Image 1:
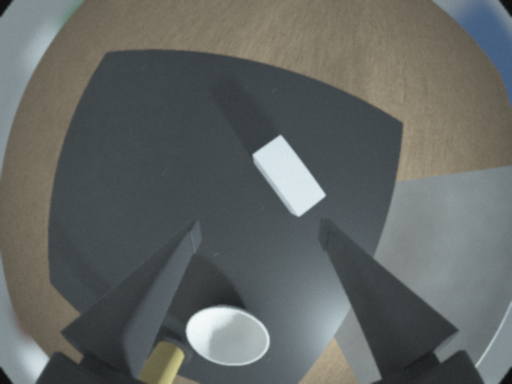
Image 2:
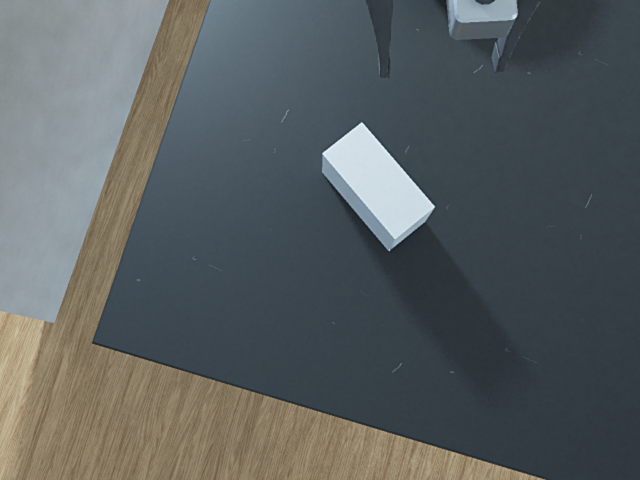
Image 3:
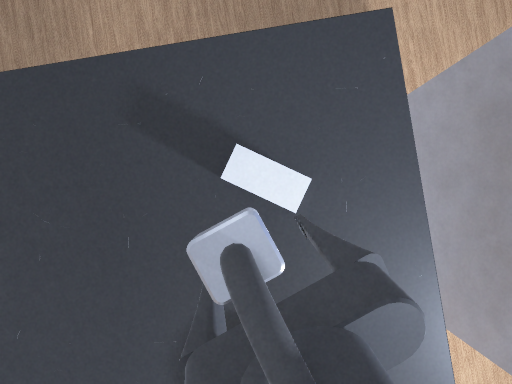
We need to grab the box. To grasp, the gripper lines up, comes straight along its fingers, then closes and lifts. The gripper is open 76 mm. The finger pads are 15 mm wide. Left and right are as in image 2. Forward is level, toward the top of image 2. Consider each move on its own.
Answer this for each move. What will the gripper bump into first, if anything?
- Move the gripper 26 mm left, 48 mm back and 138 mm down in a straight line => The box
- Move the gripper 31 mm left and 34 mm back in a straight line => Nothing
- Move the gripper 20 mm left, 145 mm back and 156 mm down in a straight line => Nothing
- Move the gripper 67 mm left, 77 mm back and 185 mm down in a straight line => The box
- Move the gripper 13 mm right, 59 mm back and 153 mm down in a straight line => The box
